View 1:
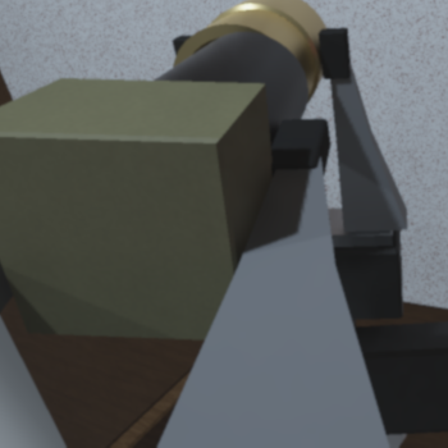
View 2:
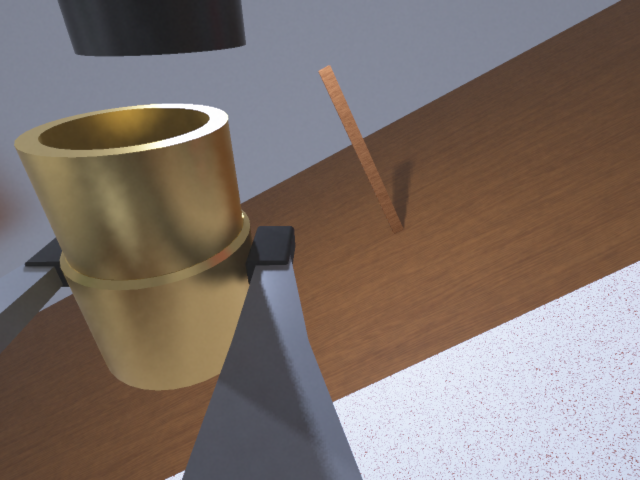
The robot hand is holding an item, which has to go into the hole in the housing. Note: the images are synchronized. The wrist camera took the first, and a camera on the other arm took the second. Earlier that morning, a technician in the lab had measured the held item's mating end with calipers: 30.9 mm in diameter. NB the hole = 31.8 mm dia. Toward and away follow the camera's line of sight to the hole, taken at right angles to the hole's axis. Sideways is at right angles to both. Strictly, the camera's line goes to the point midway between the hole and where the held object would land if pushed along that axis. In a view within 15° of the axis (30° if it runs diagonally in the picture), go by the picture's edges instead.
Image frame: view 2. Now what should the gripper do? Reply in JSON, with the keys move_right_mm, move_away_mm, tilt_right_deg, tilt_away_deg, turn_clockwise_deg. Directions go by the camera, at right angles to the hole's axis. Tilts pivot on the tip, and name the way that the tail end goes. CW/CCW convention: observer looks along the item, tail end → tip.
{"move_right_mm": -9.9, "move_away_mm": -0.1, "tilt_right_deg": 0, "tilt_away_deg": 0, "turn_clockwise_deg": 0}
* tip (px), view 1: (251, 89)
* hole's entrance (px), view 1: (237, 89)
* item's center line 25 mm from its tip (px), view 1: (220, 124)
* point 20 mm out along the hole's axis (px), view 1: (213, 113)
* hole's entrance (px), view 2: (130, 124)
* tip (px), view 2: (165, 47)
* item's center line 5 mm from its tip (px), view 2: (159, 17)
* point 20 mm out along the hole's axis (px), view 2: (97, 9)
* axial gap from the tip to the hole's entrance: 13.5 mm
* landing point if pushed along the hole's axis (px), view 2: (180, 118)
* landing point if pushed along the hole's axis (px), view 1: (264, 74)
